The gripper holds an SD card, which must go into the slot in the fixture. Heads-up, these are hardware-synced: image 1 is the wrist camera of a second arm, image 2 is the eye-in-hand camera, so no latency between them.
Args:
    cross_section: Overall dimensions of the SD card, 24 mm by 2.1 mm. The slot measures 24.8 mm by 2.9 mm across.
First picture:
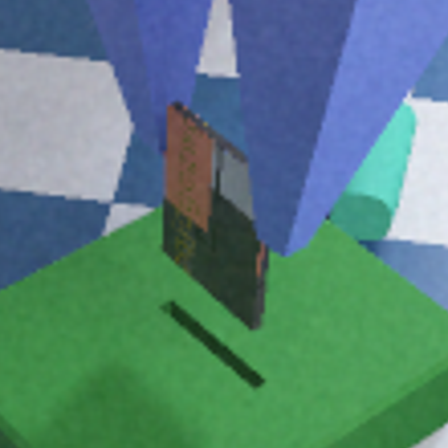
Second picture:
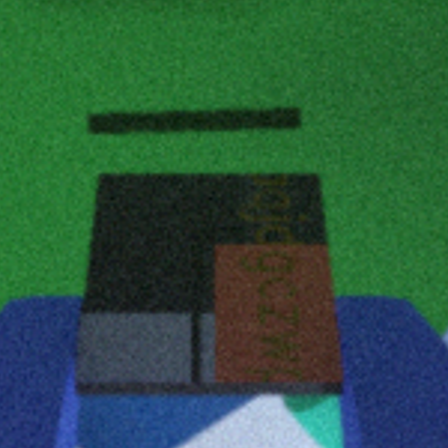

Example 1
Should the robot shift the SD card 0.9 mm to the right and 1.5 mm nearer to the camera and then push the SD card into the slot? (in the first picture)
Yes. It's already straight, so go ahead.
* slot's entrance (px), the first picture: (212,343)
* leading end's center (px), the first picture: (210,288)
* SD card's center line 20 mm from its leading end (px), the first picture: (217,198)
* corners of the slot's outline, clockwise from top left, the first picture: (158,306), (171,299), (267,381), (254,389)
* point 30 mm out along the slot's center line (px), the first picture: (221,211)
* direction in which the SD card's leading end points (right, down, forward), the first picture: [-0.02, 0.77, 0.64]
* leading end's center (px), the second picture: (209,180)
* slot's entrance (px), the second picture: (194,121)
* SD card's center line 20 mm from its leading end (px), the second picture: (209,300)
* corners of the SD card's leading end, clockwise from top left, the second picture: (98,172), (319,172), (318,188), (99,188)
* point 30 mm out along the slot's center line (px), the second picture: (191,289)
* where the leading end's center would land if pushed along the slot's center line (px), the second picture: (209,123)
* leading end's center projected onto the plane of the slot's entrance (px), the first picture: (207,336)
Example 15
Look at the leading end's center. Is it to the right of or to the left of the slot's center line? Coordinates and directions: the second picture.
right
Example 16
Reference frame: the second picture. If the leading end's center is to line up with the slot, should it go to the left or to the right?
left
